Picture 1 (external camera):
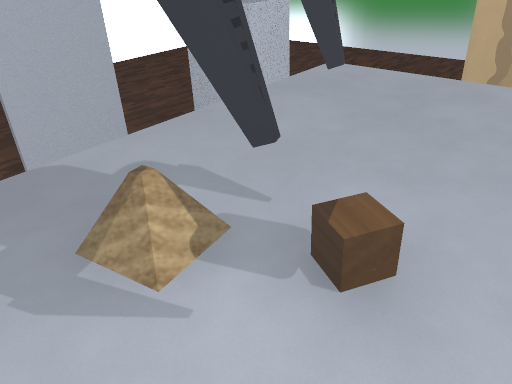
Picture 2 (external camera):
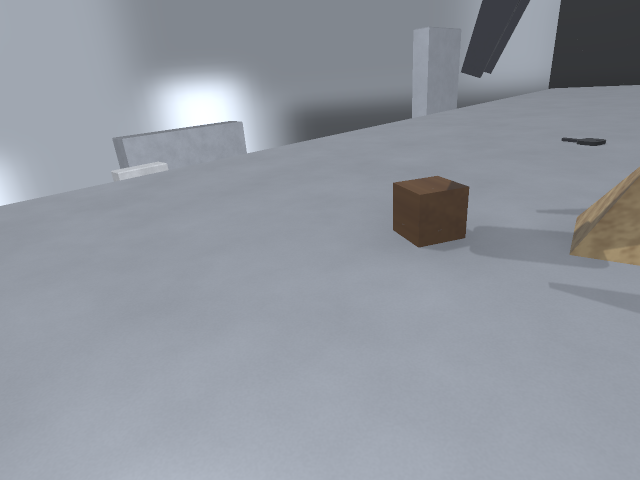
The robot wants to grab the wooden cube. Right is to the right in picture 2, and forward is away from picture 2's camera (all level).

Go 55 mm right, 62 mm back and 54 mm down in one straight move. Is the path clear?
No
